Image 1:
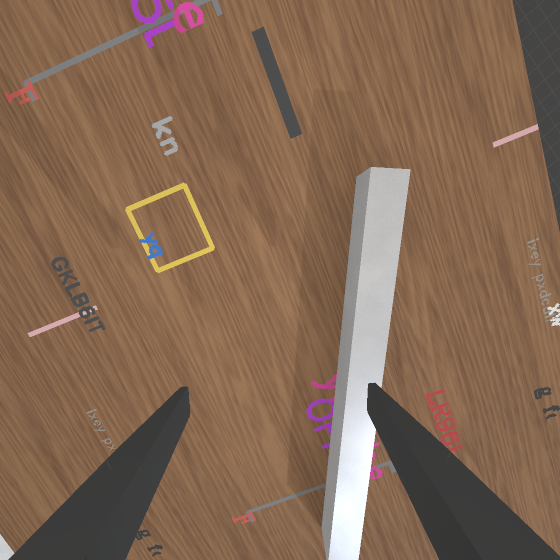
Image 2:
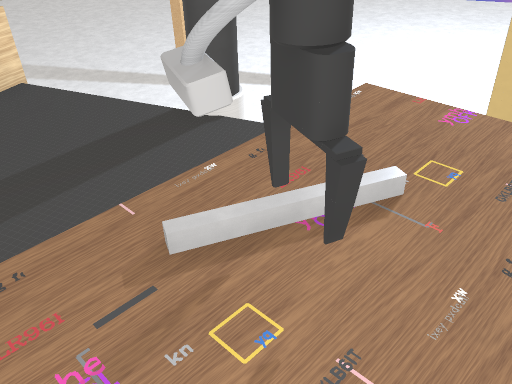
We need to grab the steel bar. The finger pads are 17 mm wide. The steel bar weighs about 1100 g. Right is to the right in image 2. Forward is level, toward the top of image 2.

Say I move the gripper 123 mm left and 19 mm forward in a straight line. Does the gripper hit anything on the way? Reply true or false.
false
